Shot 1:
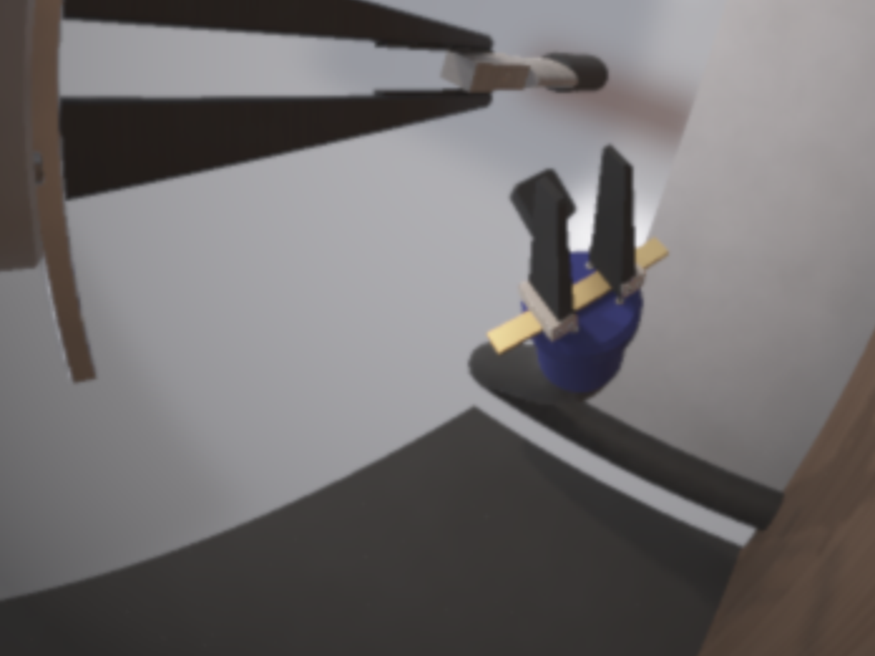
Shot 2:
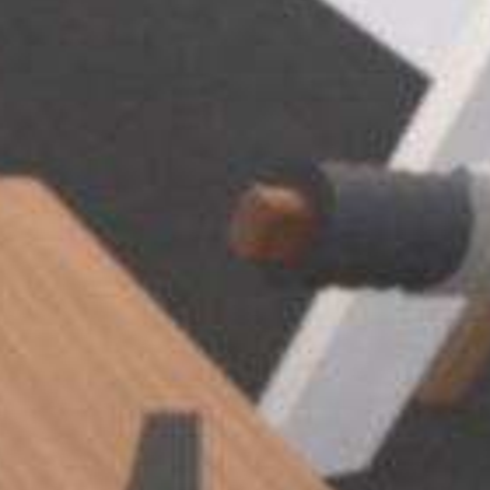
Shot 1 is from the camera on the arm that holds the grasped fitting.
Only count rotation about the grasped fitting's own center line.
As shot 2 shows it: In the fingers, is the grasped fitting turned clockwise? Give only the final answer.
No
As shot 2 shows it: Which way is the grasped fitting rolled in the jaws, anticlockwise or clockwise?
Anticlockwise
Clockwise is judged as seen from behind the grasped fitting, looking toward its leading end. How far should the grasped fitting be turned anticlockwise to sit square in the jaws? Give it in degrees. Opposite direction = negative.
18
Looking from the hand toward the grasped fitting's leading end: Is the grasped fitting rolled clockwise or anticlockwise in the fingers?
Clockwise
